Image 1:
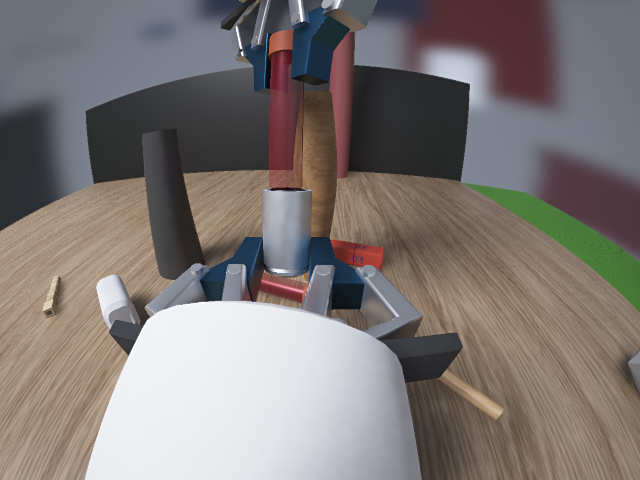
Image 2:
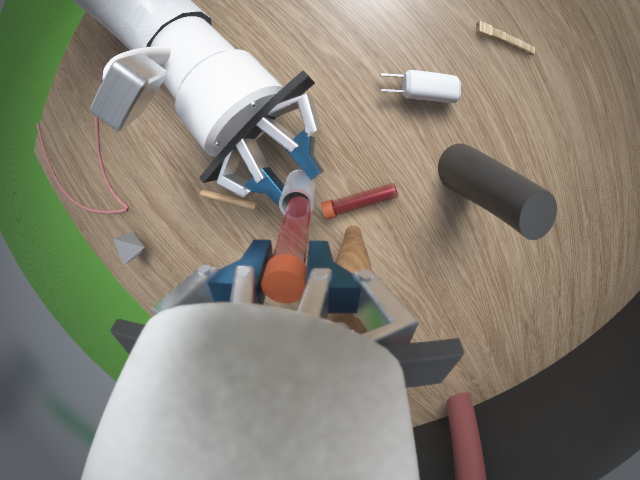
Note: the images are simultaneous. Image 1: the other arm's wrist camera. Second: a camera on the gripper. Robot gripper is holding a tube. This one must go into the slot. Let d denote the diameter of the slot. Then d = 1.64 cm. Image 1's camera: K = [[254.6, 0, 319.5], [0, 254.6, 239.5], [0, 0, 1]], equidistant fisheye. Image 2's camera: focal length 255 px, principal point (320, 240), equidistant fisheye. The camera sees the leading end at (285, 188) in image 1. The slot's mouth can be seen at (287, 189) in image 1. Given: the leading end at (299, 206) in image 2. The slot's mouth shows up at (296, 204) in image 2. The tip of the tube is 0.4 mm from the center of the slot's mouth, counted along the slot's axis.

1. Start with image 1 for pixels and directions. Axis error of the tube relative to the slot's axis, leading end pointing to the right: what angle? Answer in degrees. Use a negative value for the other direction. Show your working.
Leading end at (285, 188)
50 mm back along its center line: (287, 70)
If it were straight, that would be at (290, 71)
The difference has a component of 2.3 px to the left
At about 2.44 px/mm, that's 2.3 / 2.44 = 0.9 mm
Its tail end leans asin(0.9 / 50) = 1° that way, so its leading end points to the right
Answer: 1
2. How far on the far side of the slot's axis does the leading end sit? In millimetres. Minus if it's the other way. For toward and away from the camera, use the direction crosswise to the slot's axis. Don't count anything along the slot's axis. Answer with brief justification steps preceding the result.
Image 1: leading end at (285, 188), slot at (287, 189)
Image 2: leading end at (299, 206), slot at (296, 204)
Let g be the gap along the axis, d the offset away from image 1's camera, and s the offset to the right in image 1
s ≈ -0.6 mm
In image 1 it looks 0.5 mm out along the axis: 1.0 g + 0.07 d = 0.5
In image 2 it looks 2.0 mm across the axis (right is positive): 0.88 d - 0.48 s = 2.0
Solving: g = 0.4 mm, d = 1.9 mm
Answer: 1.9
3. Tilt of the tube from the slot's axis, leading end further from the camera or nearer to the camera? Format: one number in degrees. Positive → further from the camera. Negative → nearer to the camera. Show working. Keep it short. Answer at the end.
Leading end at (285, 188)
50 mm back along its center line: (287, 70)
If it were straight, that would be at (290, 71)
The difference has a component of 1.3 px nearer to the camera
At about 0.88 px/mm, that's 1.3 / 0.88 = 1.5 mm
Its tail end leans asin(1.5 / 50) = 2° that way, so its leading end points further from the camera
Answer: 2
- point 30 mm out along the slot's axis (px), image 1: (289, 115)
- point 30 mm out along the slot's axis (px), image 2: (290, 234)
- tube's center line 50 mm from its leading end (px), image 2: (288, 261)
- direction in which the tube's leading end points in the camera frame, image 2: [0.02, -0.55, 0.83]
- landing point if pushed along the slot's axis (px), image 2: (299, 206)
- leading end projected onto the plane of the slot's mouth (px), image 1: (285, 189)
